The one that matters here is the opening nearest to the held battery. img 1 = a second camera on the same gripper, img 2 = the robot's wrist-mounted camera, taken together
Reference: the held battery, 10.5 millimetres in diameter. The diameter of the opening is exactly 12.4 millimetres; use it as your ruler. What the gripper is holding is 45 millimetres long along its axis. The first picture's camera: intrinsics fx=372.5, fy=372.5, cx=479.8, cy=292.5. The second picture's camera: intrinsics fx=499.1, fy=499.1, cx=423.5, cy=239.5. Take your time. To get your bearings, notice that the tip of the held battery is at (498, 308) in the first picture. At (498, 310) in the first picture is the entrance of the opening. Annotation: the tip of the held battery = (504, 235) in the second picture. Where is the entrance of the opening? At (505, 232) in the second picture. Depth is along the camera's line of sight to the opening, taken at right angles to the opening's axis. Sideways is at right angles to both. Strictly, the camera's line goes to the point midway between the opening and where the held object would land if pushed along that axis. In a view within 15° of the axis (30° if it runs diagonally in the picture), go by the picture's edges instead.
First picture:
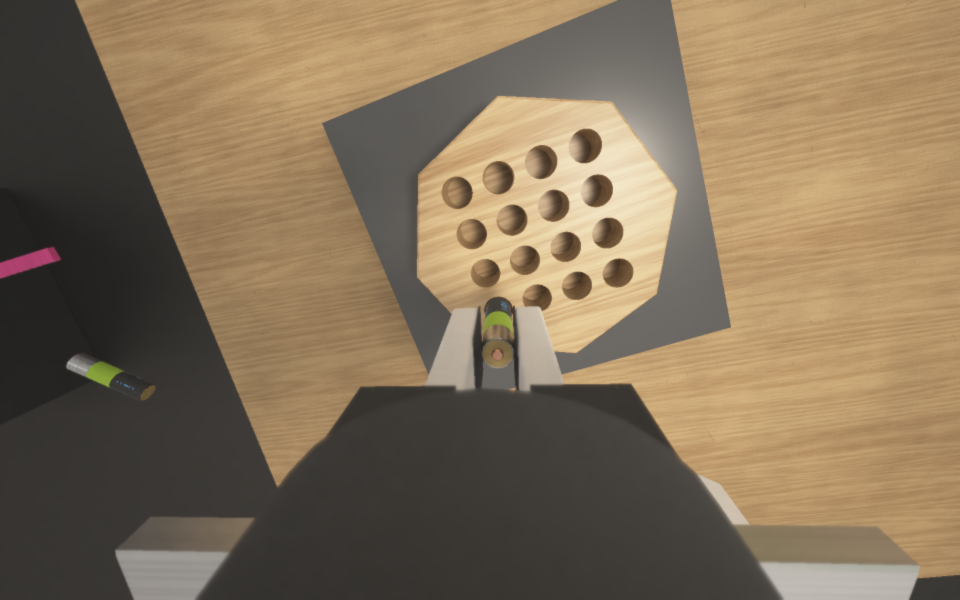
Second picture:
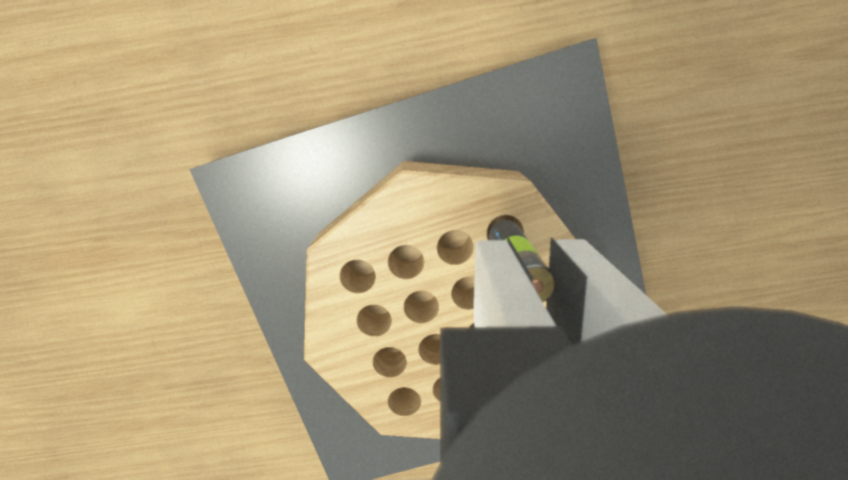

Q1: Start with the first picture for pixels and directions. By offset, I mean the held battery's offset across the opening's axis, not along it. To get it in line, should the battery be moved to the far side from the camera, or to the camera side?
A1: To the far side from the camera, 0.8 mm.

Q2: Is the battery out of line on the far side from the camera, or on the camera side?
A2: On the camera side, 0.8 mm.

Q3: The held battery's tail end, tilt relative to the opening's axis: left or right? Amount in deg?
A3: 0°
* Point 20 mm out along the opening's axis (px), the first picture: (498, 327)
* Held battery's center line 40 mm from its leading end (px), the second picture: (531, 279)
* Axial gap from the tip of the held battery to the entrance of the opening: 0.2 mm
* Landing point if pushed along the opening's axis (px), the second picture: (504, 235)
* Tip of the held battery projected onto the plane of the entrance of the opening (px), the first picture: (498, 308)

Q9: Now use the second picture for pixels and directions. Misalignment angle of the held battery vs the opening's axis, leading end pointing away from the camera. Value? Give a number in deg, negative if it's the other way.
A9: 0
